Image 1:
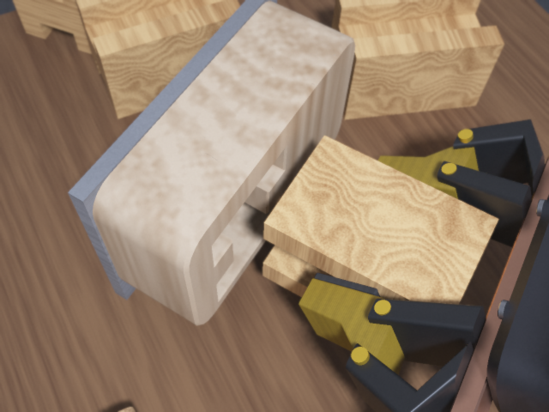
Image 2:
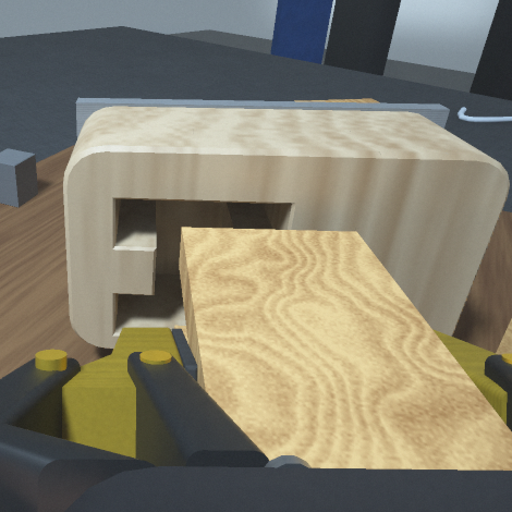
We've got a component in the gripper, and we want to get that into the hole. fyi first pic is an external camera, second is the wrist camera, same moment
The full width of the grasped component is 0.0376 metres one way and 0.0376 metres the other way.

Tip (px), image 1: (292, 208)
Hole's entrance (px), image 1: (251, 226)
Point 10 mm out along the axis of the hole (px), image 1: (277, 241)
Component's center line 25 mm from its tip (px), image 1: (359, 242)
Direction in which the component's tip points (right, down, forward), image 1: [-0.86, -0.45, 0.24]
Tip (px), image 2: (257, 299)
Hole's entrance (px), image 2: (196, 275)
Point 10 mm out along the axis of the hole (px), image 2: (199, 300)
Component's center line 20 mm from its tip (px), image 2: (278, 362)
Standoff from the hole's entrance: 7.5 mm
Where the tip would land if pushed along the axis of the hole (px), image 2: (251, 280)
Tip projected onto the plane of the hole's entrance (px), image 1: (273, 197)

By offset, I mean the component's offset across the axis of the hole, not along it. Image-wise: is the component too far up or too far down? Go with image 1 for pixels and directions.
Too far up

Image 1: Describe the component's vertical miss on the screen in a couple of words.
Too far up

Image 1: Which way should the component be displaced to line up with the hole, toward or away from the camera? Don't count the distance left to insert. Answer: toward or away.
toward

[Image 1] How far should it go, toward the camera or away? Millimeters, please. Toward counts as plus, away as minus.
+6.7 mm

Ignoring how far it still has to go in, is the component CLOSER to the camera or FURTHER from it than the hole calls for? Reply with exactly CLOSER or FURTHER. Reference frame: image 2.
FURTHER

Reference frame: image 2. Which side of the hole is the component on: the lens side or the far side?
the far side
